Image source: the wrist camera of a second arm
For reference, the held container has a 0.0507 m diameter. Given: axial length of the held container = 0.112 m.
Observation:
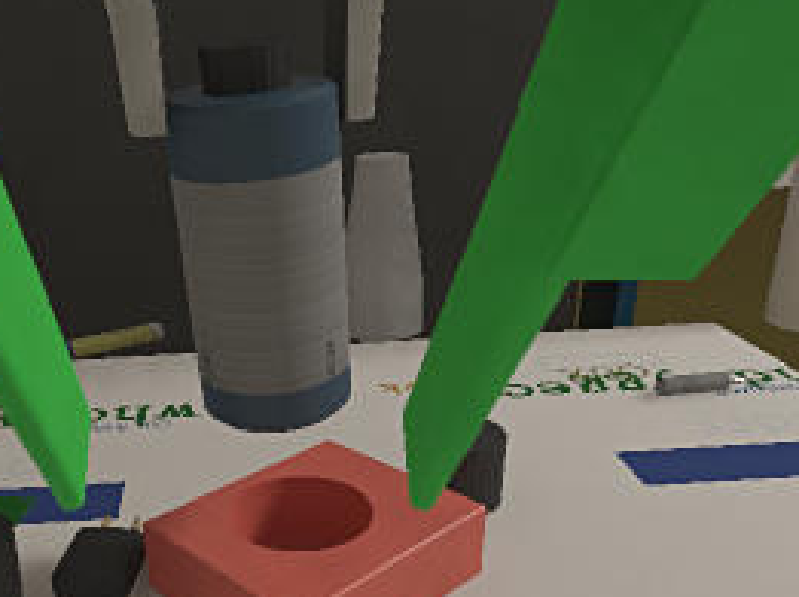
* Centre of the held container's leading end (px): [277, 398]
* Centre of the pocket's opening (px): [299, 511]
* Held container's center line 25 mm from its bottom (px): [270, 332]
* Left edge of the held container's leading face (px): [210, 404]
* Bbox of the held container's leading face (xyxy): [210, 368, 344, 433]
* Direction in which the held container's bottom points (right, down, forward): [0.10, 0.85, 0.51]
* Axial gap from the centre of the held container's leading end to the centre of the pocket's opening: 4.2 cm
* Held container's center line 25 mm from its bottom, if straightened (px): [274, 329]
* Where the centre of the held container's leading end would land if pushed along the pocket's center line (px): [281, 503]
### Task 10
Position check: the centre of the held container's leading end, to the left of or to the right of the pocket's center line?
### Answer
Left
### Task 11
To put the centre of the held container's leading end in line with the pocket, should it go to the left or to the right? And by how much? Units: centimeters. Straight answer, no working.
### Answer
0.7 cm right
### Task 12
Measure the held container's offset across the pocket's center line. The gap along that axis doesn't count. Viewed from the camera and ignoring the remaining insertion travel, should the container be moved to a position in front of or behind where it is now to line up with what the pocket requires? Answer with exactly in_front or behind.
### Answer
in_front
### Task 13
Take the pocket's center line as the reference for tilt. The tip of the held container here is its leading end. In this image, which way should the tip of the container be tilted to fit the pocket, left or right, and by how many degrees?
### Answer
Left, 2.9 degrees
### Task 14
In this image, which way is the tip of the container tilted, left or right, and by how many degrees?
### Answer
Right, 2.9 degrees
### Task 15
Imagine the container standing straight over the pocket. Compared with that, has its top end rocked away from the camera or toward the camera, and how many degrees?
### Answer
Toward the camera, 4.5 degrees.
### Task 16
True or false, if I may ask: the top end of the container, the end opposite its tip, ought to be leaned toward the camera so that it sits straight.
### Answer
False
